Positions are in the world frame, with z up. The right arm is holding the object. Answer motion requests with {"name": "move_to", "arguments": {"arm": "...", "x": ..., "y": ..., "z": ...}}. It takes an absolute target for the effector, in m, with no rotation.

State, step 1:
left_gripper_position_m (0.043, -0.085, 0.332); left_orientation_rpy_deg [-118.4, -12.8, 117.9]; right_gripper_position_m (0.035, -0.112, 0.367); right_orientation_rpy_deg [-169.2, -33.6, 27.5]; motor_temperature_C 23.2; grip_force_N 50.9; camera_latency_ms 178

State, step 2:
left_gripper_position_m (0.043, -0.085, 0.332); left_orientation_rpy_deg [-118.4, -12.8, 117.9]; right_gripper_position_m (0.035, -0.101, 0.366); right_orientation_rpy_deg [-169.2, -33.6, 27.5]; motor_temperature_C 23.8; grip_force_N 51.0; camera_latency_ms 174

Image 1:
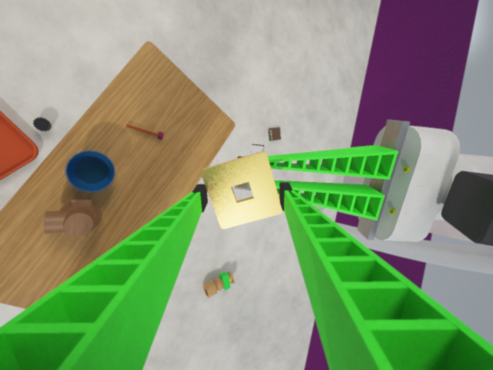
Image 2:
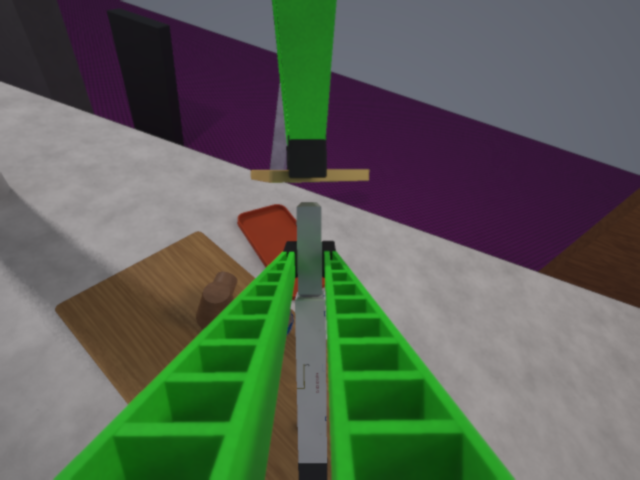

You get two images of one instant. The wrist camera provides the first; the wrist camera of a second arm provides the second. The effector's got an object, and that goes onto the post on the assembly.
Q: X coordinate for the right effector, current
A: 0.035 m
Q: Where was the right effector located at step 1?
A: (0.035, -0.112, 0.367)
